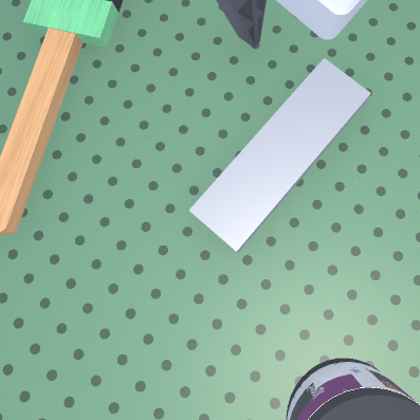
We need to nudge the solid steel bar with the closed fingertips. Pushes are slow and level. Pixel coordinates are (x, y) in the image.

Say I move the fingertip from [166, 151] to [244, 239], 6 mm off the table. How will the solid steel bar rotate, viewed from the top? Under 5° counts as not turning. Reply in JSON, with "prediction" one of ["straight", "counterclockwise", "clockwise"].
{"prediction": "counterclockwise"}
